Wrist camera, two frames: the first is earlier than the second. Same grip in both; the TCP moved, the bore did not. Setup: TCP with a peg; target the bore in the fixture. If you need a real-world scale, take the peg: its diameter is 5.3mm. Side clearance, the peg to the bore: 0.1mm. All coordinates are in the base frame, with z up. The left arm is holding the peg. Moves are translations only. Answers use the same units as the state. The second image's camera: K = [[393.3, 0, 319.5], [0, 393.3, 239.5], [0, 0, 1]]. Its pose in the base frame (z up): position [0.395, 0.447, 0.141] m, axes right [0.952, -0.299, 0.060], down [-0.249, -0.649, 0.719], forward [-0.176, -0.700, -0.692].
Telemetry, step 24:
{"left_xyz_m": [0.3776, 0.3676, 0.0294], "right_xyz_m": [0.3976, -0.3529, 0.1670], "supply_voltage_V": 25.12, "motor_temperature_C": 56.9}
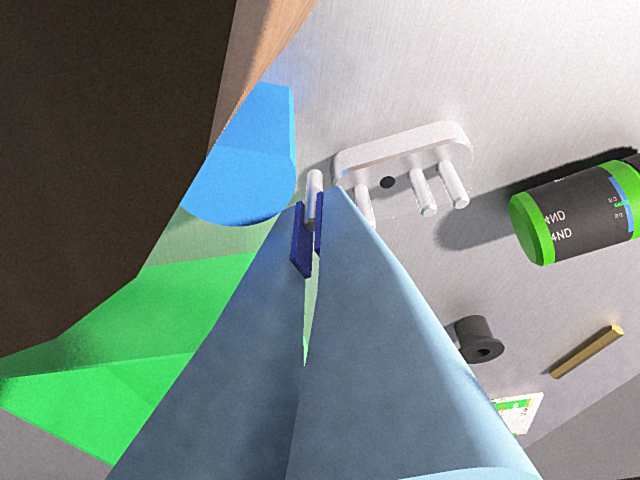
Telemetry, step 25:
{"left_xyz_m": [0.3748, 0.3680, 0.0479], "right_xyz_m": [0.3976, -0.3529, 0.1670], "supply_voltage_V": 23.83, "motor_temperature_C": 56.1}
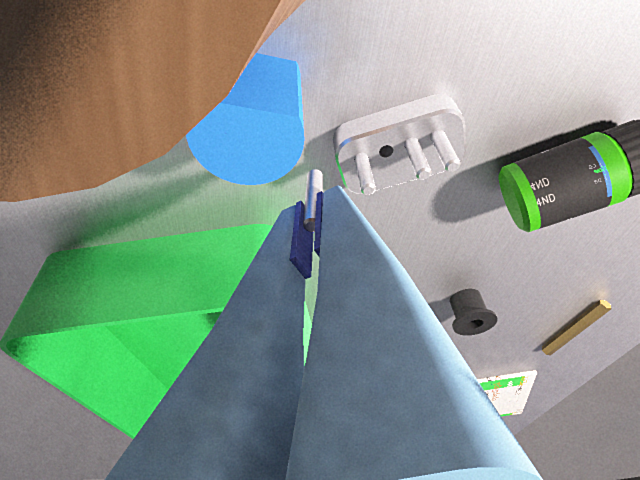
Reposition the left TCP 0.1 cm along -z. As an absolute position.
[0.3748, 0.3680, 0.0469]
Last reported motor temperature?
56.1 C
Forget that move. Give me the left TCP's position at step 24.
[0.3776, 0.3676, 0.0294]
